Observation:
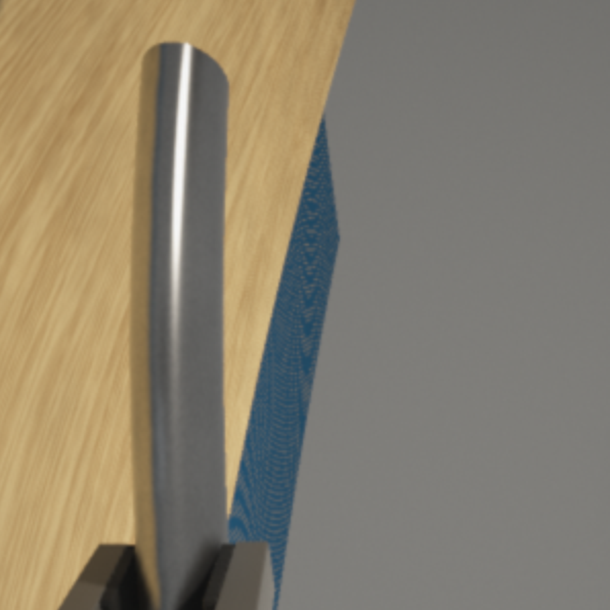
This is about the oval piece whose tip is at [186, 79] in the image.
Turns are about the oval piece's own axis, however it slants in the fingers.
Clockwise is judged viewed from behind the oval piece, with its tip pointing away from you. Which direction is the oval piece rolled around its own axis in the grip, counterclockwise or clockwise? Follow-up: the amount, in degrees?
Clockwise, 2.2°
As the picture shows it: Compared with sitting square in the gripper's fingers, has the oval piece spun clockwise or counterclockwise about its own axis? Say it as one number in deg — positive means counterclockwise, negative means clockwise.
-2.2
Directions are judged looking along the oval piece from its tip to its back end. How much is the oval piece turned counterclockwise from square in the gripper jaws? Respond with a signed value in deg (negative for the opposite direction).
2.2
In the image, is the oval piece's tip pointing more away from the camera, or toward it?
Away
